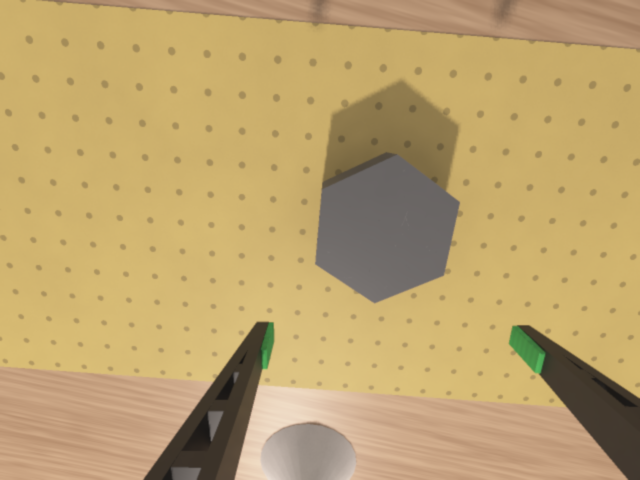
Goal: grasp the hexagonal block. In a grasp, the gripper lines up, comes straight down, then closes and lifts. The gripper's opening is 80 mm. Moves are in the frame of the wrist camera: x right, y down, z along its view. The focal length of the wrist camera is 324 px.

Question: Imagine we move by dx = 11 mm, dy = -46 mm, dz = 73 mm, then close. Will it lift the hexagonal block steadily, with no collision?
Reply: Yes.

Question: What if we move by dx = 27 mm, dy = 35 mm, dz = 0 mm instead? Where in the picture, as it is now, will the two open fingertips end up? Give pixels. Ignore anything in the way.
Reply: (352, 434) and (588, 438)

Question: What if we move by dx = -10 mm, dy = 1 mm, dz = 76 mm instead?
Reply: (275, 295) and (415, 296)

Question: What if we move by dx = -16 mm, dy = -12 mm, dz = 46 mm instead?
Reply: (254, 280) and (420, 282)

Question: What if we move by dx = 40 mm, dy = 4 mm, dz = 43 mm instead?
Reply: (370, 312) and (539, 315)

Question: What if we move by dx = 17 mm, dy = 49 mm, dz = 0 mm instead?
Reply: (325, 472) and (560, 477)

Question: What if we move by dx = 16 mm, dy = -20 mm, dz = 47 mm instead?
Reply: (320, 263) and (484, 265)

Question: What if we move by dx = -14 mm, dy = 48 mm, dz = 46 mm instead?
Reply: (259, 403) and (425, 405)
